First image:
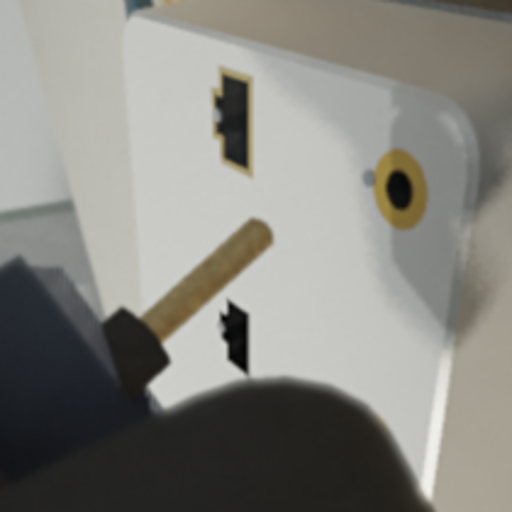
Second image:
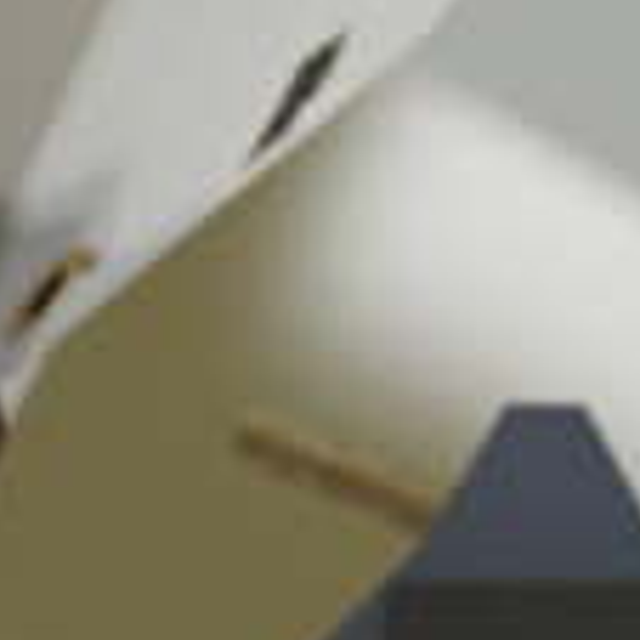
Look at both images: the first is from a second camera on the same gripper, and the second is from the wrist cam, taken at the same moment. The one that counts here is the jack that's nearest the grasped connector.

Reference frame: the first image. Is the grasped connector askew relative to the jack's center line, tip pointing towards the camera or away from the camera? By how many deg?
towards, 6°
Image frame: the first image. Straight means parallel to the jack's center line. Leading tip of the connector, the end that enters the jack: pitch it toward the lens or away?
Away
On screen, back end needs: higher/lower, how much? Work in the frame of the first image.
Higher, 25°
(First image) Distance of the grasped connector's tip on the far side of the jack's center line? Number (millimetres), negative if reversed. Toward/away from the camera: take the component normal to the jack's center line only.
1
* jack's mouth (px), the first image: [399, 190]
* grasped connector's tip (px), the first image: [265, 228]
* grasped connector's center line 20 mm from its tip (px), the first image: [131, 348]
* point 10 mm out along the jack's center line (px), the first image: [325, 211]
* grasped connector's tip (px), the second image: [246, 432]
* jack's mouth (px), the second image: [45, 294]
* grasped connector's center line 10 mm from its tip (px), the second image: [363, 482]
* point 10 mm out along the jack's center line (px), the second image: [157, 379]
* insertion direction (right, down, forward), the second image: [-0.79, -0.61, -0.02]
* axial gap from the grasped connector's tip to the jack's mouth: 17 mm
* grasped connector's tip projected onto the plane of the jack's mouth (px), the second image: [54, 286]
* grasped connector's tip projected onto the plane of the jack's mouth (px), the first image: [393, 190]
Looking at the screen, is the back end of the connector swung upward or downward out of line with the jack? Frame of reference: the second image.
upward
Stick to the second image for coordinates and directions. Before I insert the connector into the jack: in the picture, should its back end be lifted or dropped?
Dropped
